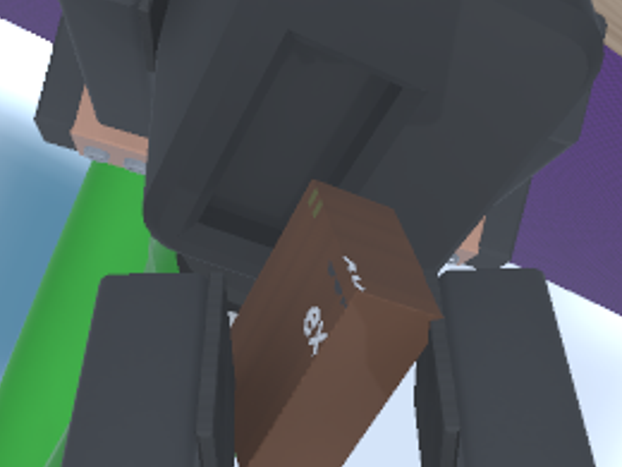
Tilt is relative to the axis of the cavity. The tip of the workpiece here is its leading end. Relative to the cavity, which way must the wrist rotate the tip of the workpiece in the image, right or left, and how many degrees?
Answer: Right, 11 degrees
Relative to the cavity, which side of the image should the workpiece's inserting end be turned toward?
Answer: Right
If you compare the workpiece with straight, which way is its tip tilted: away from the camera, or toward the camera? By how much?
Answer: Away from the camera, 9 degrees
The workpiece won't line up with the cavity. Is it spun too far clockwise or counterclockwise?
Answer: It's spun 3° too far clockwise.
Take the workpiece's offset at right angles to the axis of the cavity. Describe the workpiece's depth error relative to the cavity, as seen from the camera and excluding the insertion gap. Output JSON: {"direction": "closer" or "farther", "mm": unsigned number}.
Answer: {"direction": "farther", "mm": 4.7}
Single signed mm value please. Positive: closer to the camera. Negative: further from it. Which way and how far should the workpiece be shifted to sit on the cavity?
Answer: 4.7
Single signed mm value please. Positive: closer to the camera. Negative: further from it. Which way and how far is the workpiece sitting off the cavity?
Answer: -4.7
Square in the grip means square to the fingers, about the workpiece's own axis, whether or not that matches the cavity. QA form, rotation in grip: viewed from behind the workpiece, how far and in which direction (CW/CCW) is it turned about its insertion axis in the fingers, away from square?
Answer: 29° CW
